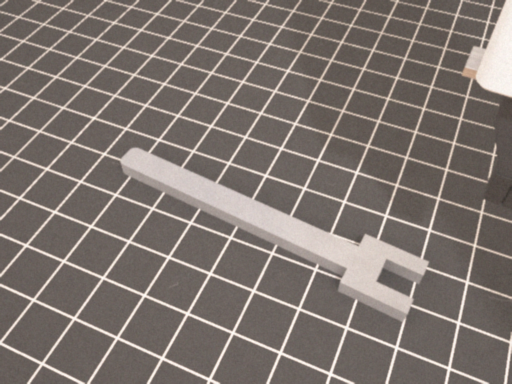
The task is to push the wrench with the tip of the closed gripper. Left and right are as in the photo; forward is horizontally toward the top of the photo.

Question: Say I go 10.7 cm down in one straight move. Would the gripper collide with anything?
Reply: No
